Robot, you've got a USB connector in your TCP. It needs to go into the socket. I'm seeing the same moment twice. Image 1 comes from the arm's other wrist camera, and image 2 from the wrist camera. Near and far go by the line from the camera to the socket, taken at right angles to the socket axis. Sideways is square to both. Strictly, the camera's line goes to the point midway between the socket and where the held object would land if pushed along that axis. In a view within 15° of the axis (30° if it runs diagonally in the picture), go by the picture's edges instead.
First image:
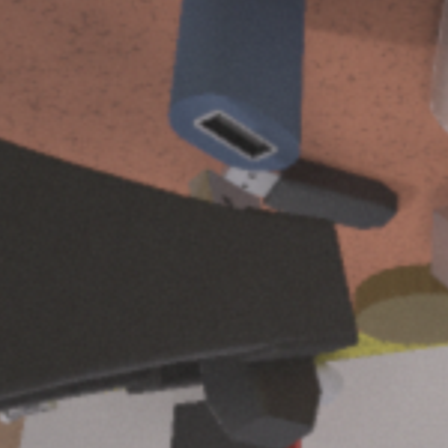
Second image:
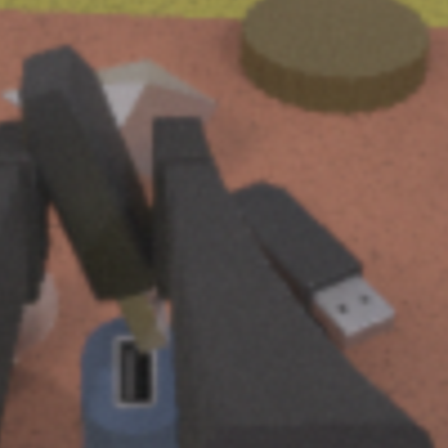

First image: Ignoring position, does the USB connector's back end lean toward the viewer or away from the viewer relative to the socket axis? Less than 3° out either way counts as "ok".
toward
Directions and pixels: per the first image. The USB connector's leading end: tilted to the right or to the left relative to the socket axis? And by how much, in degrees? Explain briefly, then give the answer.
Leading end at (225, 189)
30 mm back along its center line: (253, 334)
If it were straight, that would be at (212, 355)
The difference has a component of 39.5 px to the right
At about 6.94 px/mm, that's 39.5 / 6.94 = 5.7 mm
Its back end leans asin(5.7 / 30) = 11° that way, so its leading end points to the left
Final answer: left, 11°
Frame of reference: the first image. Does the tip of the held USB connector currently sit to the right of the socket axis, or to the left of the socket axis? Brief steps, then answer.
Leading end at (225, 189), socket at (236, 136)
Gap along the axis ≈ 9.2 mm
Pushed straight in, it lands at (228, 145)
Its miss has a component of 7.4 px to the left
Scale that way ≈ 6.14 px/mm
Offset = 7.4 / 6.14 = 1.2 mm
Final answer: left
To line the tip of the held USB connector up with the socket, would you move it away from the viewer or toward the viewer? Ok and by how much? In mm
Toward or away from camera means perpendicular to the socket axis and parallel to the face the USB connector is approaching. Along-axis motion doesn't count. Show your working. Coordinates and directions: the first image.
The first image: leading end at (225, 189), socket at (236, 136)
The second image: leading end at (153, 320), socket at (135, 370)
Let g be the gap along the axis, d the offset away from the first image's camera, and s the offset to the right in the first image
s ≈ -1.2 mm
In the first image it looks 9.2 mm out along the axis: 0.82 g + 0.57 d = 9.2
In the second image it looks 3.0 mm across the axis (right is positive): 0.76 d - 0.65 s = 3.0
Solving: g = 9.2 mm, d = 2.9 mm
Final answer: toward, 2.9 mm
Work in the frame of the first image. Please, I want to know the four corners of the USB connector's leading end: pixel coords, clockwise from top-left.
(187, 181), (206, 166), (260, 197), (242, 211)
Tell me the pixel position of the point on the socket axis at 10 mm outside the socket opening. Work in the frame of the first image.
(233, 186)
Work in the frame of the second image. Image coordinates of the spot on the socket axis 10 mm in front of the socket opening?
(133, 321)
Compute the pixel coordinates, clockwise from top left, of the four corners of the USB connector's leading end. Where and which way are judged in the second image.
(138, 295), (166, 288), (168, 347), (139, 354)
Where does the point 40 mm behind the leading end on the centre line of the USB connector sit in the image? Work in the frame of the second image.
(63, 110)
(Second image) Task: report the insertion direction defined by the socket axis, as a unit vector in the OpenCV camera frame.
[0.02, 0.90, 0.44]
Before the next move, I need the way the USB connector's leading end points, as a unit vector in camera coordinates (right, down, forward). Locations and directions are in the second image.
[0.31, 0.85, 0.42]
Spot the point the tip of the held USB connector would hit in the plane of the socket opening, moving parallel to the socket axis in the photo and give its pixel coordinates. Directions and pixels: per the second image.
(154, 365)
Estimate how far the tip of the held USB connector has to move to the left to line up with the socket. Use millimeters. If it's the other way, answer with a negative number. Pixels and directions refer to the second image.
3.0
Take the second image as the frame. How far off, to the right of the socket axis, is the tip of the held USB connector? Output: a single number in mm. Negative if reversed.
3.0
